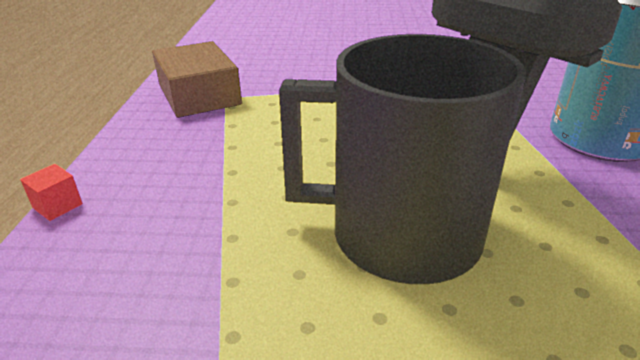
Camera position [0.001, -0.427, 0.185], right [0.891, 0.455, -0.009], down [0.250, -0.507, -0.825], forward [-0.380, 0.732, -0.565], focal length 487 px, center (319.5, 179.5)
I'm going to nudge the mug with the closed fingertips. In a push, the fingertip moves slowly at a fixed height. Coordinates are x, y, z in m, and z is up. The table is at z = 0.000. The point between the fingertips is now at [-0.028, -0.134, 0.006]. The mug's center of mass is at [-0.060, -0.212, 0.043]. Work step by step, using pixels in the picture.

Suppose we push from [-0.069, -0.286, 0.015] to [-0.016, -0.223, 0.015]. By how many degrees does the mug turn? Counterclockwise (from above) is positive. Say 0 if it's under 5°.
Center of mass: [404, 167]
Path: [328, 292] to [473, 243]
Looking along the push, its line passes 0.040 m right of the center of mass.
Pushing on the right turns it counterclockwise.
Answer: 25
